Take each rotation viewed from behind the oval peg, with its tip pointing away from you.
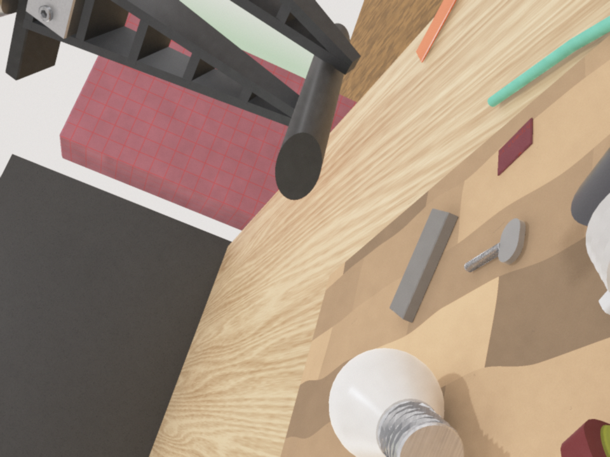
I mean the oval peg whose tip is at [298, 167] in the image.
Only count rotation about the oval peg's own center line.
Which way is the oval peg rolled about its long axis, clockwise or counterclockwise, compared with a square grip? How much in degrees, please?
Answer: Clockwise, 13°
